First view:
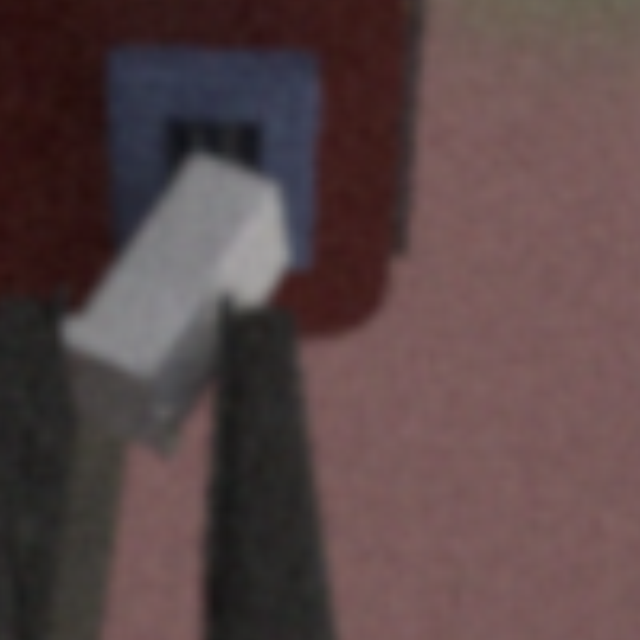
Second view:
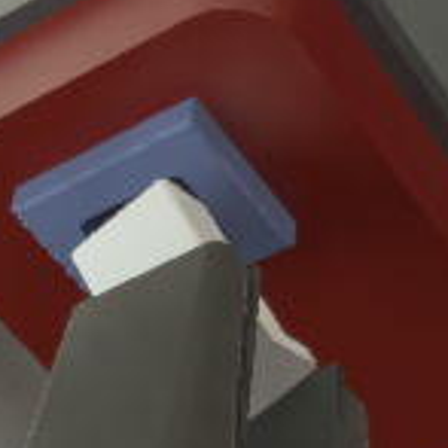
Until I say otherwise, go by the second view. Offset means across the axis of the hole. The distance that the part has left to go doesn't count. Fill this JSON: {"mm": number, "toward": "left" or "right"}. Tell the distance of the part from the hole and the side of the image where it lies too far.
{"mm": 1, "toward": "left"}
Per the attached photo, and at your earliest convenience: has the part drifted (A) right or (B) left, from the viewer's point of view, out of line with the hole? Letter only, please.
B
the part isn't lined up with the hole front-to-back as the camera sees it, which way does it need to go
back, away from the camera
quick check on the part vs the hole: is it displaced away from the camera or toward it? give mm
toward the camera, 2 mm
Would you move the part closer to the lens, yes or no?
No
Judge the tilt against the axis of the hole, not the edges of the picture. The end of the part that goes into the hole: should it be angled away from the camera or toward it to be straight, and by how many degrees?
Away from the camera, 9°
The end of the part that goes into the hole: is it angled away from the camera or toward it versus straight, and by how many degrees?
Toward the camera, 9°
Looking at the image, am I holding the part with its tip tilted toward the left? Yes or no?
Yes
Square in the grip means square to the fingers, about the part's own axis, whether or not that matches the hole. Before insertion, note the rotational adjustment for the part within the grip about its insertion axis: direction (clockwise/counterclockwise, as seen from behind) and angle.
Clockwise, 7°
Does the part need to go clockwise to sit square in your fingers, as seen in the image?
Yes
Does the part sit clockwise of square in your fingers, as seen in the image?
No
